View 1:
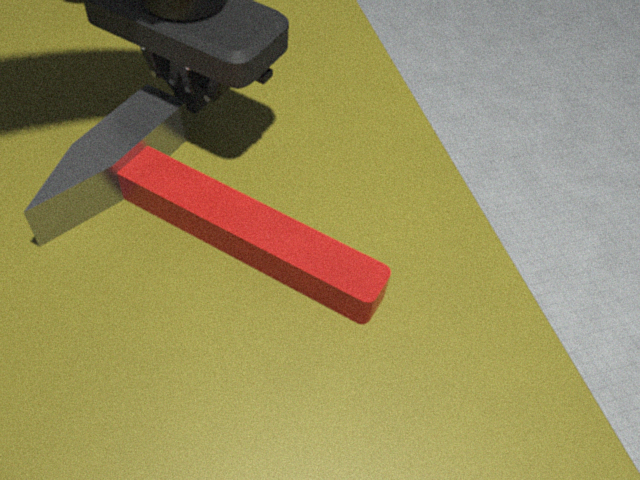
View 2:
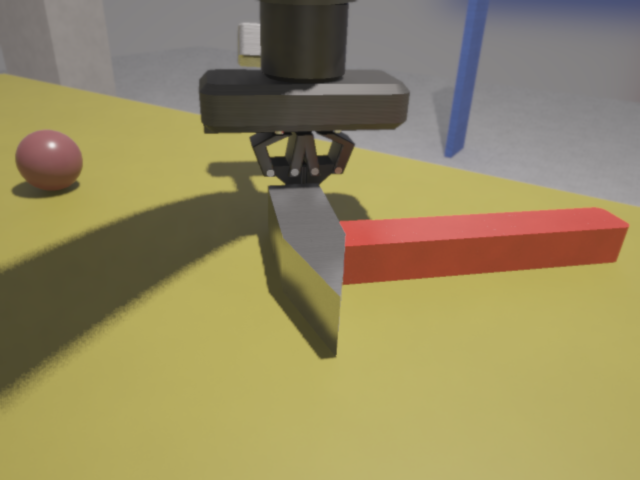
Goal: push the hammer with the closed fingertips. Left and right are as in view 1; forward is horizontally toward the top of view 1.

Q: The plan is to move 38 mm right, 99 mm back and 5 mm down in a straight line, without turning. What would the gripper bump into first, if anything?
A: The hammer
